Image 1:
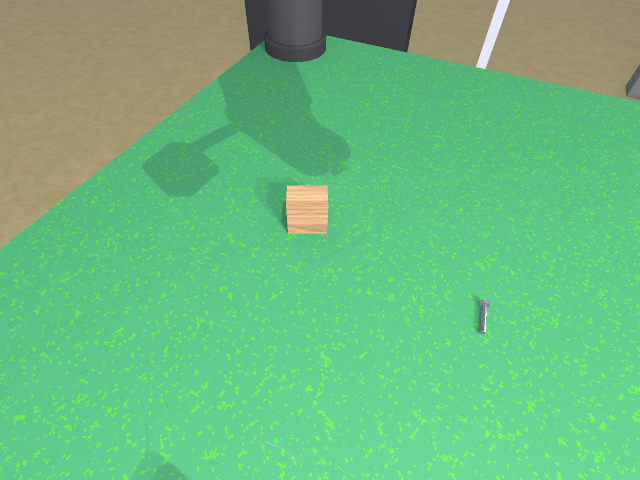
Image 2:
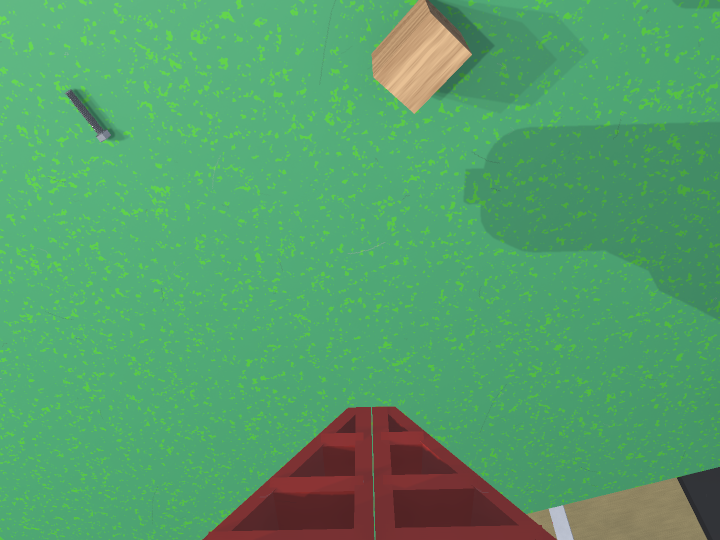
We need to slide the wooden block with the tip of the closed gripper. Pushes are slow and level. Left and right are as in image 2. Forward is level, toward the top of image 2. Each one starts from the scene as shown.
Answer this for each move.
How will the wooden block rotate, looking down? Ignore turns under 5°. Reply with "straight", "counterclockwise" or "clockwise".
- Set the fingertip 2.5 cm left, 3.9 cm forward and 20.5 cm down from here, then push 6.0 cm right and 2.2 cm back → clockwise
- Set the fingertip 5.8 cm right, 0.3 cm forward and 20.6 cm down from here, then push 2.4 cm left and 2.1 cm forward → counterclockwise
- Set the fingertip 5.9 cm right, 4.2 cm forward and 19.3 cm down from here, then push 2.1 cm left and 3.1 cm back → clockwise
